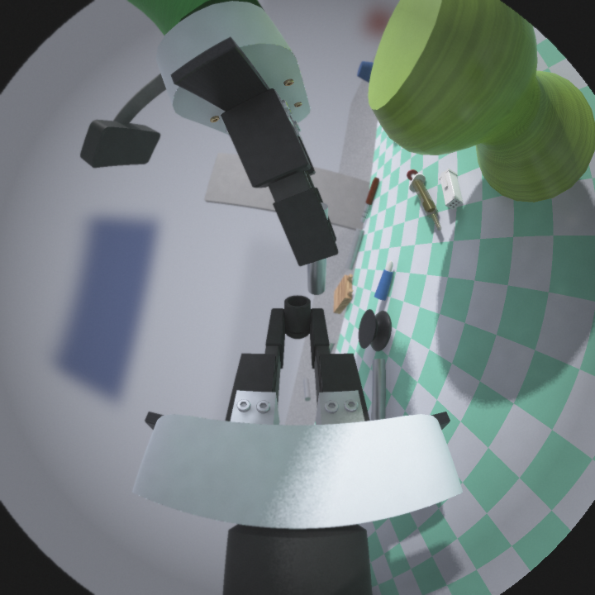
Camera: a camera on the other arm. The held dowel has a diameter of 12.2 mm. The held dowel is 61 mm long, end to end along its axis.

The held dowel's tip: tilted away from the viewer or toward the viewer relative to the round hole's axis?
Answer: away
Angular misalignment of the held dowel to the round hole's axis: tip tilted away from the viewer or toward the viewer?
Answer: away
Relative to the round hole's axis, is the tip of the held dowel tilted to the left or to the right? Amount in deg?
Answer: right, 2°
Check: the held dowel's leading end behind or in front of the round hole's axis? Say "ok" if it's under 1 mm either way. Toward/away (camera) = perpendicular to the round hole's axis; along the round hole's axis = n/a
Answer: behind
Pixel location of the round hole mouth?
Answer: (297, 301)
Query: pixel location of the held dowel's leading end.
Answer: (316, 288)
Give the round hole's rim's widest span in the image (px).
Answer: 20 px
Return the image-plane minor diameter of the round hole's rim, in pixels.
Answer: 10 px
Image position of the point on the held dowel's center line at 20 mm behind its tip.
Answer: (316, 266)
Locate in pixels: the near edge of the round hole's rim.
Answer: (296, 306)
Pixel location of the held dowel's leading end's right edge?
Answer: (325, 288)
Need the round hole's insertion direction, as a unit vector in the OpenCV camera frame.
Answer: [0.00, 0.88, 0.47]
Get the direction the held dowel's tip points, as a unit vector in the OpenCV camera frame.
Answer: [0.05, 0.68, 0.73]
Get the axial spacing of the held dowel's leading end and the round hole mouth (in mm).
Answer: 2.4 mm
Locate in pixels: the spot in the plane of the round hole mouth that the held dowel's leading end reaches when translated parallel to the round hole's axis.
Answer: (316, 291)
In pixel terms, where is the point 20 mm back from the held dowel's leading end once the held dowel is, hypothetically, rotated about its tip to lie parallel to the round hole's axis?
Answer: (317, 261)
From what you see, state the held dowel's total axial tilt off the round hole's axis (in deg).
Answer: 19°
